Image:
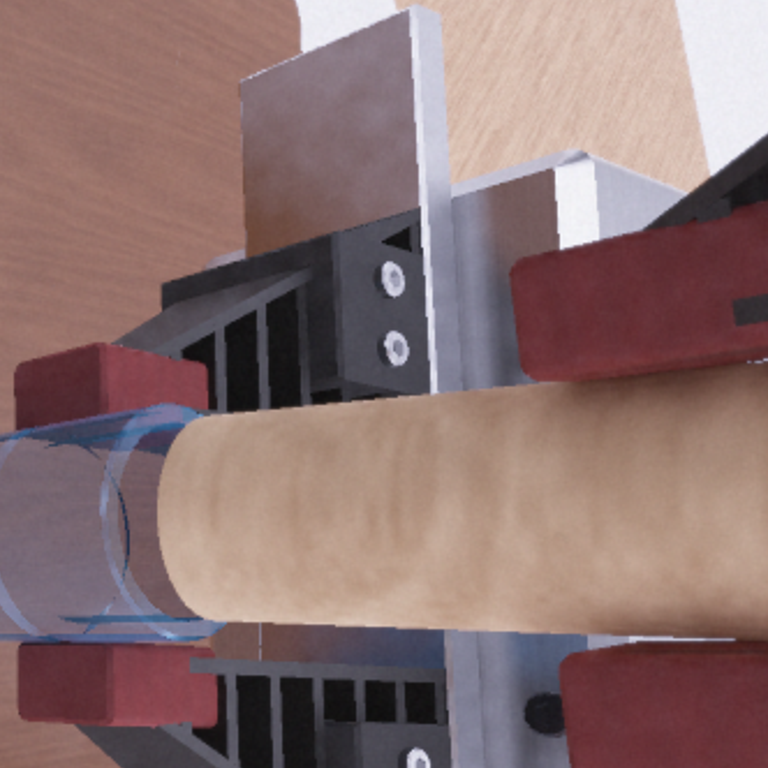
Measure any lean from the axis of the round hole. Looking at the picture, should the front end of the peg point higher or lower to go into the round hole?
lower

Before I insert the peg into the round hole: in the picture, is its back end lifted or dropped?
Dropped

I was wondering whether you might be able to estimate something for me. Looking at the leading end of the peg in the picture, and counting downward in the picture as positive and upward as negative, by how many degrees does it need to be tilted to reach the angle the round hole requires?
+3.4°

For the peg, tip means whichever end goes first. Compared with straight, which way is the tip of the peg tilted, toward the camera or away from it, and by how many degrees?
Toward the camera, 5.6°

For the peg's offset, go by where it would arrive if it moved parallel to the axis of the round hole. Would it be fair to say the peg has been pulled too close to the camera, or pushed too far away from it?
pulled
